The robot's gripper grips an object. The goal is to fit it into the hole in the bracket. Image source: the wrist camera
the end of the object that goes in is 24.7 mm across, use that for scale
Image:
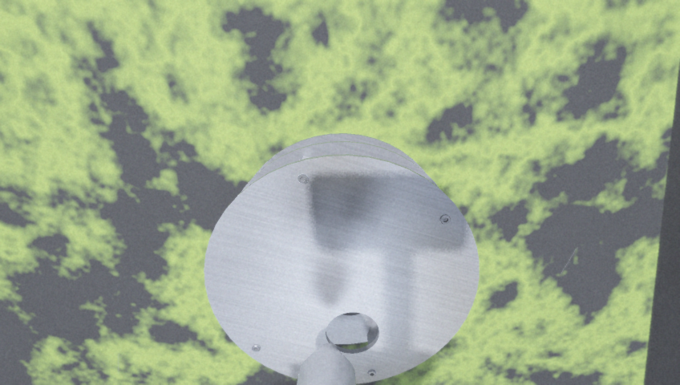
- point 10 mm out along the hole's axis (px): (353, 349)
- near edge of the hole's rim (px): (352, 312)
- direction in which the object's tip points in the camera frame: [-0.01, -0.23, 0.97]
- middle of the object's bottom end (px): (327, 350)
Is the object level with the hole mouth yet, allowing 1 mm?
no
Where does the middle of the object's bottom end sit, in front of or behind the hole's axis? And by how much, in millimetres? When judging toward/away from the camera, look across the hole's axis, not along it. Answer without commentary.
in front, 6.8 mm
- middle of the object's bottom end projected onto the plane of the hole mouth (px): (328, 324)
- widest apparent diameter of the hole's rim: 54 px
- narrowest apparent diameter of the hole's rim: 41 px
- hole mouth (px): (352, 333)
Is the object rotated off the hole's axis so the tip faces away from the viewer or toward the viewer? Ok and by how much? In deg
away, 8°
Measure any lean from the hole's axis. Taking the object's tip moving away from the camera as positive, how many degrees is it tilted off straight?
8°
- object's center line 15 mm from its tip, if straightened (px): (326, 379)
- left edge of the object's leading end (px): (319, 350)
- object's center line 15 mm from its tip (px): (326, 376)
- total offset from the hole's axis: 14.3 mm
